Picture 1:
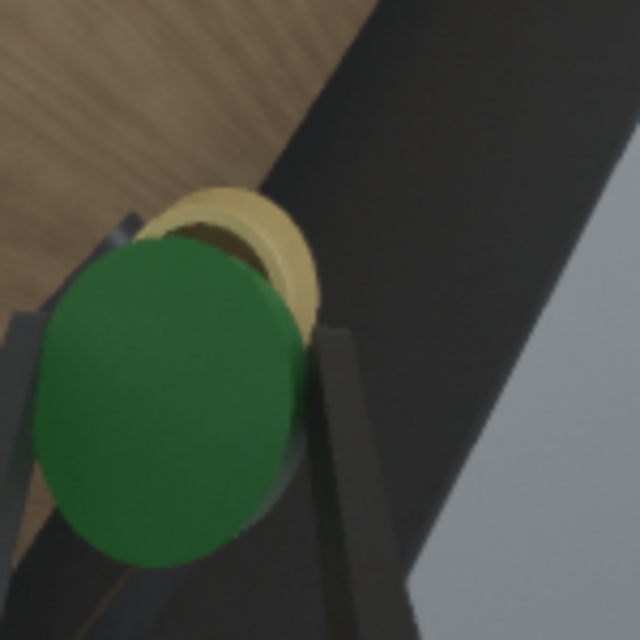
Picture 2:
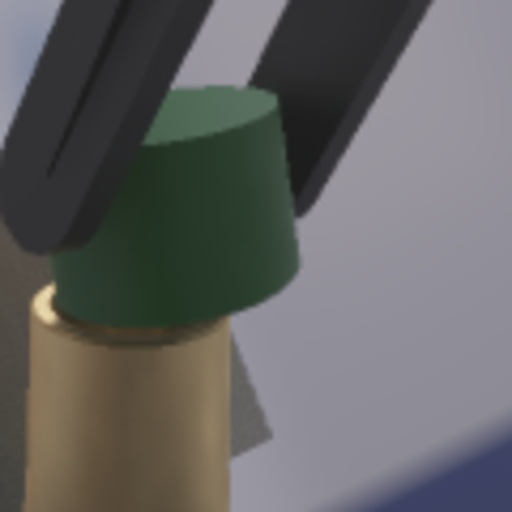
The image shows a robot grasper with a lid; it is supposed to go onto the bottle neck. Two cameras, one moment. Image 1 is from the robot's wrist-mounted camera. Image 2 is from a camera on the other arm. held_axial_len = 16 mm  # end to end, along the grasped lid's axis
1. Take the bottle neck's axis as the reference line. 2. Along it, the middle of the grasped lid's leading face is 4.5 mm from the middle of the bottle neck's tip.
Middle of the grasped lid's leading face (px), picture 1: [195, 388]
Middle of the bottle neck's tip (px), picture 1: [199, 310]
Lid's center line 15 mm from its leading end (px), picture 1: [162, 389]
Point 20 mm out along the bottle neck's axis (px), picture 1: [182, 322]
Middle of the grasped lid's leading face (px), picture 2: [177, 276]
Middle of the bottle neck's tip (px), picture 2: [131, 302]
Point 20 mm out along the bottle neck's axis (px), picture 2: [134, 111]
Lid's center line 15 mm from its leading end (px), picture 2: [157, 128]
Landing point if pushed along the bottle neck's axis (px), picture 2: [176, 321]
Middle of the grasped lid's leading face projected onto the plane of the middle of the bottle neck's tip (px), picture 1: [198, 383]

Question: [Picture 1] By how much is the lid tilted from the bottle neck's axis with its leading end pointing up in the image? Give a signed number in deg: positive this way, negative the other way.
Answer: -5

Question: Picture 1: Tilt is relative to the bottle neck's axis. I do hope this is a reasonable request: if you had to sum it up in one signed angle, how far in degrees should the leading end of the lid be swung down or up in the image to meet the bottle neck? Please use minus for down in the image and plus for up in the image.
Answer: +5°

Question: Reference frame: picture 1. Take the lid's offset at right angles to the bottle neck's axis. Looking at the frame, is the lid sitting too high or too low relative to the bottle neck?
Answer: Too low

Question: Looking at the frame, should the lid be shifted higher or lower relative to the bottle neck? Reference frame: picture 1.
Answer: Higher

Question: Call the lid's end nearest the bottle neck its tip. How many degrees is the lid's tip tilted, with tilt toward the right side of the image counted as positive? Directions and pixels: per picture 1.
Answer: 7°

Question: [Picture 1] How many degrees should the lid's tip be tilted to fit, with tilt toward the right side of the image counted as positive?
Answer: -7°

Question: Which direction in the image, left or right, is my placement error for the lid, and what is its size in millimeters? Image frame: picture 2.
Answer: Right, 4.8 mm

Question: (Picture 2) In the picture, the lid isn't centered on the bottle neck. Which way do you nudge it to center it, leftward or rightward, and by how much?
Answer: Leftward, 4.8 mm
